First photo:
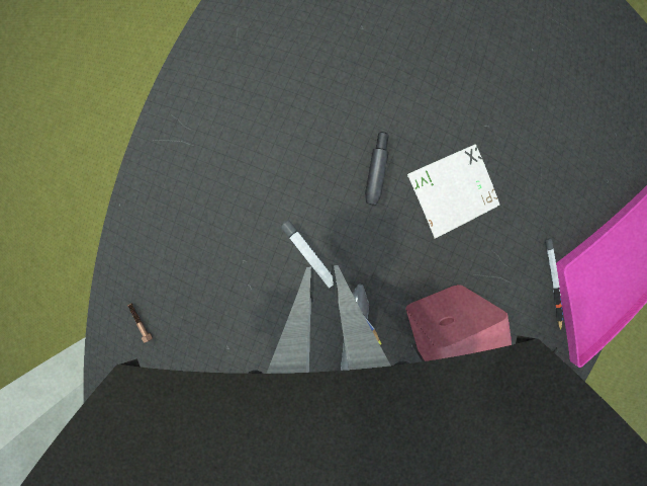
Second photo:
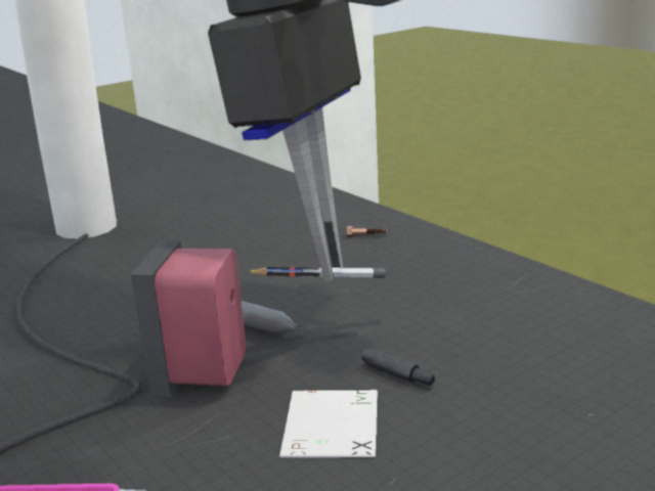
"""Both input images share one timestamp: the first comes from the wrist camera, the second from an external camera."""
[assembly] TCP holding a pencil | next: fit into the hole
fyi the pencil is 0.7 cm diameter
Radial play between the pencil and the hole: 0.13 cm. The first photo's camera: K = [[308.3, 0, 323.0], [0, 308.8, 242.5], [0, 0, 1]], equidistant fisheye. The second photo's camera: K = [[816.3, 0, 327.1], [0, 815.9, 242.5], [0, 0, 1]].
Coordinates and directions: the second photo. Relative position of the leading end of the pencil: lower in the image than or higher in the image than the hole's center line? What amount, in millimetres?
higher, 17.0 mm
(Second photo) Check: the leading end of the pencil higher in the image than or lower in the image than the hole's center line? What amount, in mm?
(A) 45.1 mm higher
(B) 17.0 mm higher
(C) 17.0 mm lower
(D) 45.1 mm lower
B
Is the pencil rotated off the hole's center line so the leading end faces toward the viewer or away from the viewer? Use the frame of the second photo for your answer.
toward
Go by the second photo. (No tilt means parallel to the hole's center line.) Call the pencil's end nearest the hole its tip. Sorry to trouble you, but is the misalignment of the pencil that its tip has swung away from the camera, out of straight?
No
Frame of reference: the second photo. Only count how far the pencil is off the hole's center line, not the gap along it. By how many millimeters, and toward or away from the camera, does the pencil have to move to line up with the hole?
40.5 mm toward the camera.
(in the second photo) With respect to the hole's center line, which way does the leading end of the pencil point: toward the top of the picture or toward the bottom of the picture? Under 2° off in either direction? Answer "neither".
neither
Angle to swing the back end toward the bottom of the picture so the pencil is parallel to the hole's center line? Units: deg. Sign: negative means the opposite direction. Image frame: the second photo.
1
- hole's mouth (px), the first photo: (446, 320)
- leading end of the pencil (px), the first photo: (381, 344)
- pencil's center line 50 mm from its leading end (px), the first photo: (331, 282)
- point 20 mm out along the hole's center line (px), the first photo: (439, 292)
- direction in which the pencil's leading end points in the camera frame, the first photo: [0.62, 0.78, -0.06]
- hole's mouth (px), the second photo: (232, 296)
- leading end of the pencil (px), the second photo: (250, 271)
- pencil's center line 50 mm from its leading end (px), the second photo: (321, 272)
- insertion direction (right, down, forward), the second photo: [-0.99, -0.01, 0.17]
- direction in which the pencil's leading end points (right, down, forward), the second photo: [-0.98, -0.02, -0.19]
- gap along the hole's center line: 0.3 mm
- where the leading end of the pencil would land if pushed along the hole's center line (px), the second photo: (250, 271)
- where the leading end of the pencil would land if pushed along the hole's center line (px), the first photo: (381, 344)
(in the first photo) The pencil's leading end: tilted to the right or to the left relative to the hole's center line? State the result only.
right
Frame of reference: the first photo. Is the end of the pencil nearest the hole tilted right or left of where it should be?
right
